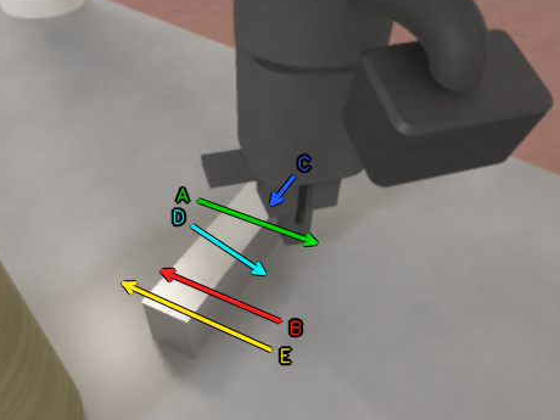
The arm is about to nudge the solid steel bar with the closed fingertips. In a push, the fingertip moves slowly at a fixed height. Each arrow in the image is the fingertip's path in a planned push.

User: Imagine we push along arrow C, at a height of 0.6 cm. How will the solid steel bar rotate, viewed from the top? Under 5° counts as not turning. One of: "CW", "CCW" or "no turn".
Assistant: no turn
